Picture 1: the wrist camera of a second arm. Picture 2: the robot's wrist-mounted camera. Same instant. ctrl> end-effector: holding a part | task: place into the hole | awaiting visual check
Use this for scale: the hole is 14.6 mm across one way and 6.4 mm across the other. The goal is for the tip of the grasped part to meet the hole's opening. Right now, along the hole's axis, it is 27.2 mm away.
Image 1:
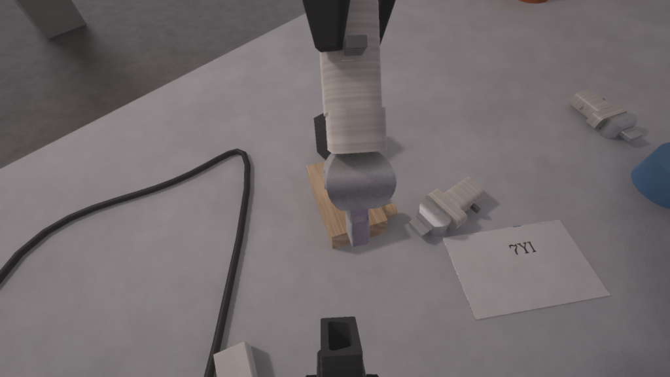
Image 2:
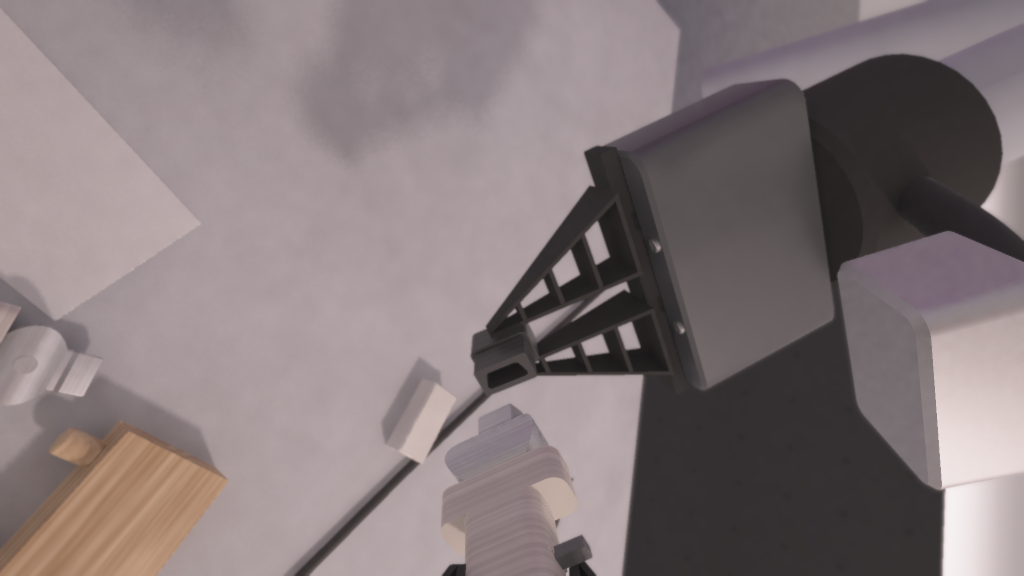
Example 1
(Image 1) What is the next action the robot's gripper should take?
Swing the part's back end 4° further from the camera, pivoting on its tip. Shift the part 5.8 mm to the left and 0.5 mm nearer to the camera. Then slide it straight in.

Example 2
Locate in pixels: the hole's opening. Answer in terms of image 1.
(339, 334)

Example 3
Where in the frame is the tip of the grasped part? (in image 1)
(357, 238)

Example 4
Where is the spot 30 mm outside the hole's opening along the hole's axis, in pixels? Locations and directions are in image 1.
(336, 229)

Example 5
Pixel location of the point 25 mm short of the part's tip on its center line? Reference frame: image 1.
(353, 145)

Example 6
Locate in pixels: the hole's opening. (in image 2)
(505, 374)

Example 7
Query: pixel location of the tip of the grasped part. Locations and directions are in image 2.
(498, 416)

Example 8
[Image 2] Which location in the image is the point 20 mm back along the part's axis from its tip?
(504, 471)

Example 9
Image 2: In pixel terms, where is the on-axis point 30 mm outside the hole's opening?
(507, 437)

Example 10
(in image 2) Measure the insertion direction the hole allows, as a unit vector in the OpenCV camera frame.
[-0.03, -0.42, 0.91]

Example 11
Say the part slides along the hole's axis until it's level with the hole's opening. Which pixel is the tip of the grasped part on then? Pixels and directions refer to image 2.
(497, 361)

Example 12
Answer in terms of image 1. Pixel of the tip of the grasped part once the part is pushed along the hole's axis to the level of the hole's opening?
(360, 332)
